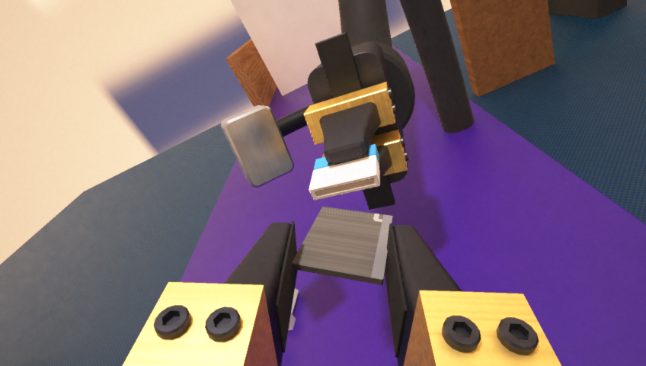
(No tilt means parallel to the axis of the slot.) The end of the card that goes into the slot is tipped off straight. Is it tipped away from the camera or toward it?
away
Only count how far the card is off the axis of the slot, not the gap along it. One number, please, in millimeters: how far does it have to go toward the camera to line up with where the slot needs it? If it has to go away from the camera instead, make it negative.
-4 mm
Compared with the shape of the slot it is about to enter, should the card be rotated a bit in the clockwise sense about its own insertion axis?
No
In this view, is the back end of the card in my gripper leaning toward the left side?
Yes
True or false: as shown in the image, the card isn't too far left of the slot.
True
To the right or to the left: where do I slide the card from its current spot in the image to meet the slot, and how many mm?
To the left, 5 mm
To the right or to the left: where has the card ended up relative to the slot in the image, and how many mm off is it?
To the right, 5 mm
